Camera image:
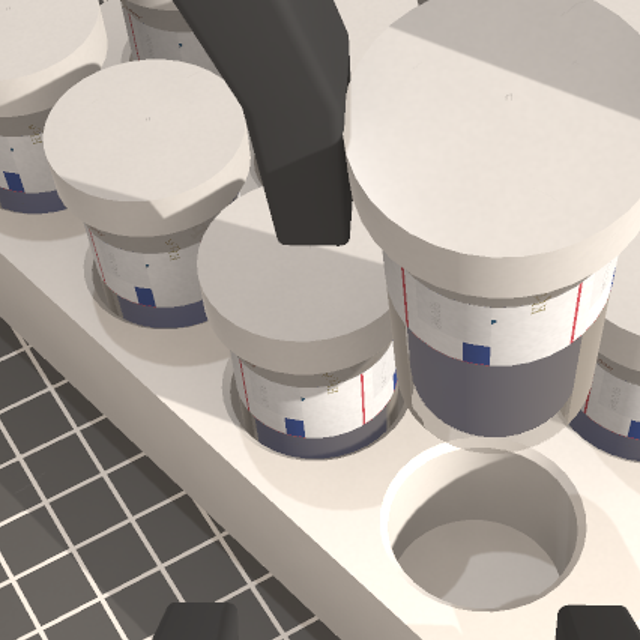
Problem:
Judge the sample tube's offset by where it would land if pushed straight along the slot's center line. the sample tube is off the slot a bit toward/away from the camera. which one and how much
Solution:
away, 5.2 mm

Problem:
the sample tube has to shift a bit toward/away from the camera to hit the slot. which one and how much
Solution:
toward, 5.2 mm

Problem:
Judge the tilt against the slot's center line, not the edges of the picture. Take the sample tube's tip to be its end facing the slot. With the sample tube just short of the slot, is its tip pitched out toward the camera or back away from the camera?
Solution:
Back away from the camera

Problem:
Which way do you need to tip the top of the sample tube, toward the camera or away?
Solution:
away
